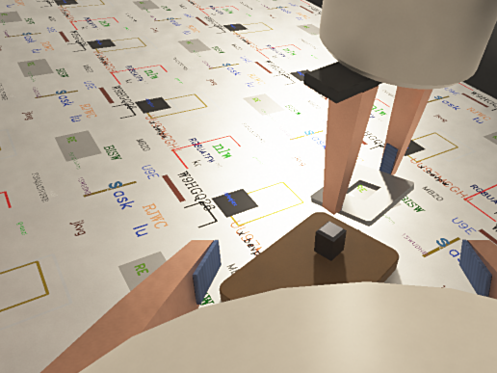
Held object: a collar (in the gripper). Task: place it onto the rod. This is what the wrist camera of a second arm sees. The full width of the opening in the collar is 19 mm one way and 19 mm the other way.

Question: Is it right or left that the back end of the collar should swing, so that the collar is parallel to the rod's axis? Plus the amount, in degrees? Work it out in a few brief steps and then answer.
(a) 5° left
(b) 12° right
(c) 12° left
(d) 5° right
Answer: Lower end at (362, 195)
10 mm back along its center line: (361, 182)
If it were straight, that would be at (364, 183)
The difference has a component of 2.9 px left
At about 1.48 px/mm, that's 2.9 / 1.48 = 2.0 mm
Its back end leans asin(2.0 / 10) = 12° that way, so its lower end points right
So: b
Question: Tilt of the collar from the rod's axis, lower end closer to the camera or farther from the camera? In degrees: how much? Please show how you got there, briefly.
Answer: Lower end at (362, 195)
10 mm back along its center line: (361, 182)
If it were straight, that would be at (364, 183)
The difference has a component of 0.3 px farther from the camera
At about 0.85 px/mm, that's 0.3 / 0.85 = 0.4 mm
Its back end leans asin(0.4 / 10) = 2° that way, so its lower end points closer to the camera
So: closer, 2°
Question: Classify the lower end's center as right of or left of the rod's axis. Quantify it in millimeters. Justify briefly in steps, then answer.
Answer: Lower end at (362, 195), rod at (331, 229)
Gap along the axis ≈ 37.9 mm
Pushed straight on, it lands at (355, 235)
Its miss has a component of 24.9 px right
Scale that way ≈ 1.32 px/mm
Offset = 24.9 / 1.32 = 18.9 mm
So: right, 18.9 mm
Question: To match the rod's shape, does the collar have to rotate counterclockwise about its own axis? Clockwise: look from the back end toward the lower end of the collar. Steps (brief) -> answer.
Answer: Across its lower end, its midline runs from (333, 184) to (393, 207)
Matched to the rod, that would run from (332, 185) to (395, 205)
So it's rolled about 5° clockwise
So: yes
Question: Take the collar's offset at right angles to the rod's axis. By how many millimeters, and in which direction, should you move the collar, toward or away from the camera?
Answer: 3.5 mm away from the camera
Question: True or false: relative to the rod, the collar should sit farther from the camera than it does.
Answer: True
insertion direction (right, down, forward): [-0.09, 0.72, 0.69]
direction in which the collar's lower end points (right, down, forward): [0.11, 0.75, 0.65]
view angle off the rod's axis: 49°
